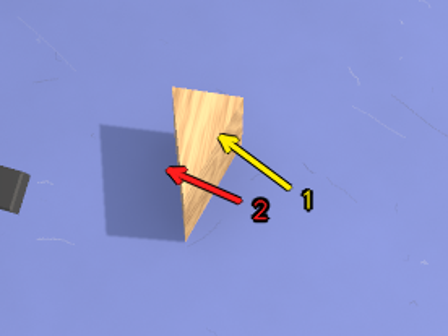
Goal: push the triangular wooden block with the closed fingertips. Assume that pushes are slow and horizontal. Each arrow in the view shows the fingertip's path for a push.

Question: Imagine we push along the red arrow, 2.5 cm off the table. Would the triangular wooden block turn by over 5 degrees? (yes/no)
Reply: yes
